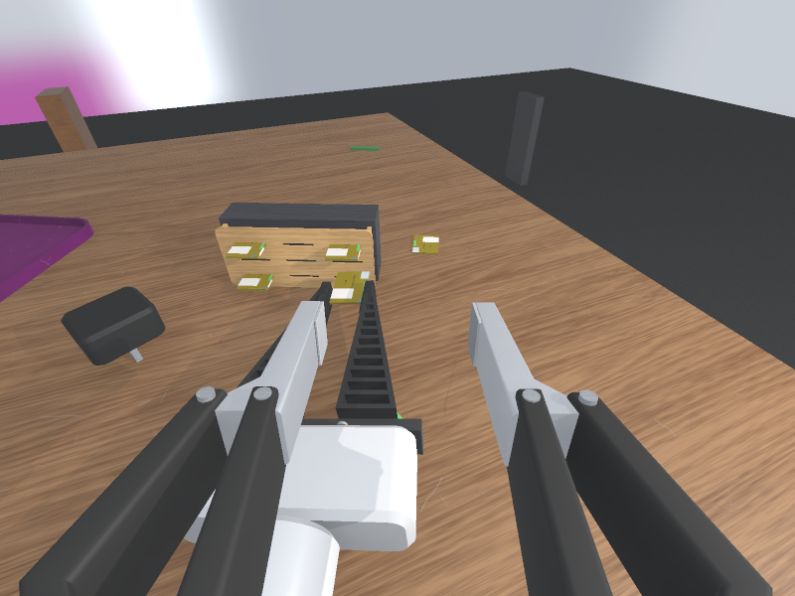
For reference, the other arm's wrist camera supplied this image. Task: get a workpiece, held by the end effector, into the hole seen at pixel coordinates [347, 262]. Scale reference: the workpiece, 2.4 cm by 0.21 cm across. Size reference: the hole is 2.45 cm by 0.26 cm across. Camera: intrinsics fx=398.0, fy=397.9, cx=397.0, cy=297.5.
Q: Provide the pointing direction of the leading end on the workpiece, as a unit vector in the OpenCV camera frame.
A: [0.08, -0.70, 0.71]
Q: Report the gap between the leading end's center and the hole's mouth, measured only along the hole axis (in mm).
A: 18.5 mm
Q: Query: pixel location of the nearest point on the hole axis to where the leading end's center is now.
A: [343, 276]
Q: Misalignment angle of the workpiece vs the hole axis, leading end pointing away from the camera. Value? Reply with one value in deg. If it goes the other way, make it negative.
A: -6
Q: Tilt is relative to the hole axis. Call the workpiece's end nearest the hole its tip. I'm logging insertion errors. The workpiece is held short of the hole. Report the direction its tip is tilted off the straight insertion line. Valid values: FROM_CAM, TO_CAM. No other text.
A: TO_CAM
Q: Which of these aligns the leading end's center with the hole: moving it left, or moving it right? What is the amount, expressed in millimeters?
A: Left, 6.9 mm
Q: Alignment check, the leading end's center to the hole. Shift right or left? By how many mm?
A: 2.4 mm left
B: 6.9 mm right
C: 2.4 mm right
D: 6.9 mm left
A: D
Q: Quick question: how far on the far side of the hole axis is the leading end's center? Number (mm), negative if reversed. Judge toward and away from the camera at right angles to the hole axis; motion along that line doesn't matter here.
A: -5.5
